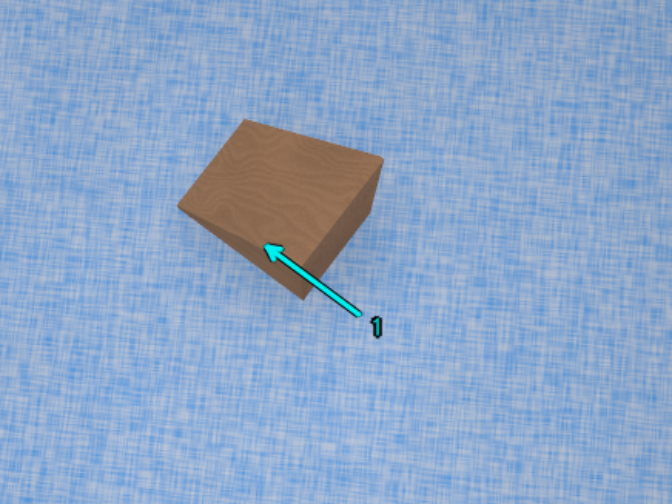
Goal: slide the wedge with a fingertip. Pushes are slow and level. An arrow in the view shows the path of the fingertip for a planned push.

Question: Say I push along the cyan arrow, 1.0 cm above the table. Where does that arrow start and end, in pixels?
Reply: From (358, 314) to (267, 246)

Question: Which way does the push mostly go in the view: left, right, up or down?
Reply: left

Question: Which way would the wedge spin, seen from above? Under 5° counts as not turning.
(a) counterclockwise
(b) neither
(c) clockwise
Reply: c
